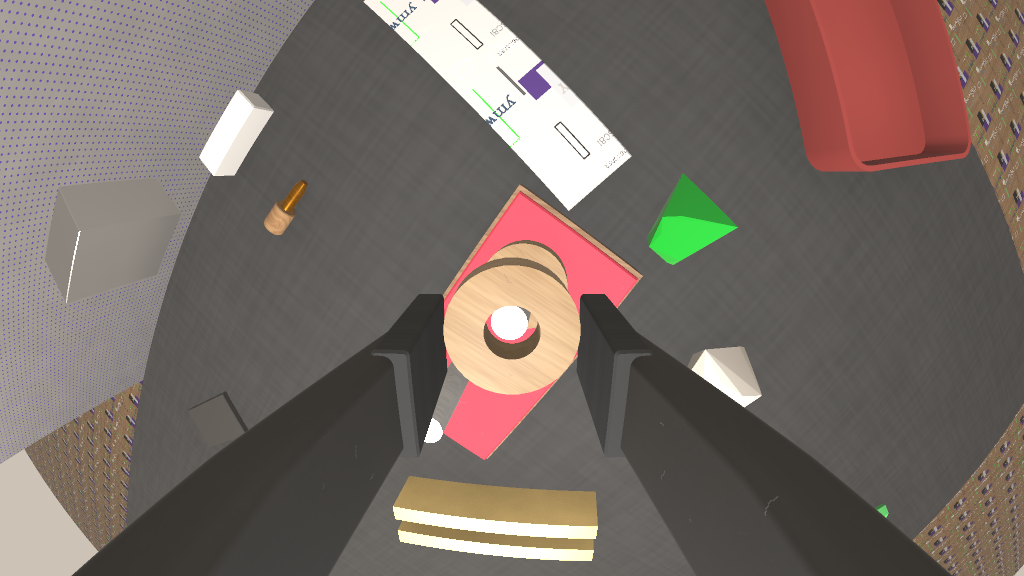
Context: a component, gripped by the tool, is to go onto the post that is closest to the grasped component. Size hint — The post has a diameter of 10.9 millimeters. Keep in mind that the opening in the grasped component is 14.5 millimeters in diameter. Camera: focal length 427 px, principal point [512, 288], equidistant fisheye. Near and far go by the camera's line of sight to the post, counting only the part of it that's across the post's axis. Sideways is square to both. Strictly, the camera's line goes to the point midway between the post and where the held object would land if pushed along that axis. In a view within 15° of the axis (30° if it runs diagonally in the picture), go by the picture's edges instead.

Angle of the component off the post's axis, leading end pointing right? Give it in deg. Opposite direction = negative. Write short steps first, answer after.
Leading end at [512, 319]
10 mm back along its center line: [512, 331]
If it were straight, that would be at [507, 330]
The difference has a component of 4.4 px right
At about 3.91 px/mm, that's 4.4 / 3.91 = 1.1 mm
Its tail end leans asin(1.1 / 10) = 6° that way, so its leading end points left
Answer: -6

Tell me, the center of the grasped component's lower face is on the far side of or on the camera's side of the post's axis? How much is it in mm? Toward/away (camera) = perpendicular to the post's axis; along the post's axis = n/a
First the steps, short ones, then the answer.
Leading end at [512, 319], post at [509, 322]
Gap along the axis ≈ 6.1 mm
Pushed straight on, it lands at [514, 312]
Its miss has a component of 11.1 px towards the camera
Scale that way ≈ 3.23 px/mm
Offset = 11.1 / 3.23 = 3.4 mm
Answer: 3.4 mm to the camera's side

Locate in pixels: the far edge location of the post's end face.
[502, 338]

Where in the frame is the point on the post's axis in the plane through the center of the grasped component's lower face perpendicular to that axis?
[506, 329]
